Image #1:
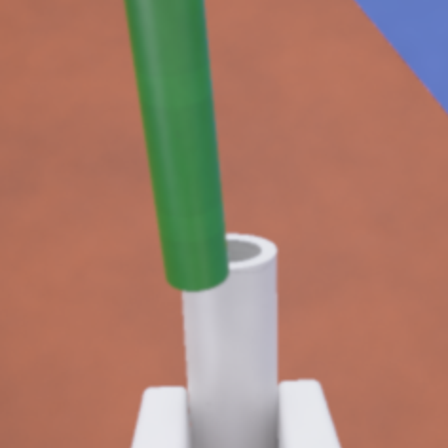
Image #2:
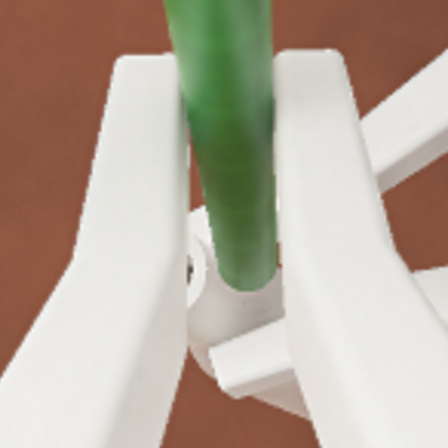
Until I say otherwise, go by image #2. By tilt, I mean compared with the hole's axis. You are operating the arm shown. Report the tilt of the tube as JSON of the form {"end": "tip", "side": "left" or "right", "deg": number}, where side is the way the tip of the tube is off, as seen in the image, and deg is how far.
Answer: {"end": "tip", "side": "left", "deg": 13}
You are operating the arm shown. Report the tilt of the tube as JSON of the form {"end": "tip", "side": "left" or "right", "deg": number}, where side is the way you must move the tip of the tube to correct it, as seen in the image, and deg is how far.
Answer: {"end": "tip", "side": "right", "deg": 13}
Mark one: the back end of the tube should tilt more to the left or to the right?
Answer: left
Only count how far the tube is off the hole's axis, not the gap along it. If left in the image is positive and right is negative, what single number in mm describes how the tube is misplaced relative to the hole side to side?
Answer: -13.6 mm
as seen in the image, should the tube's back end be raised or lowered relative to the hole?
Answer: it should be lowered.
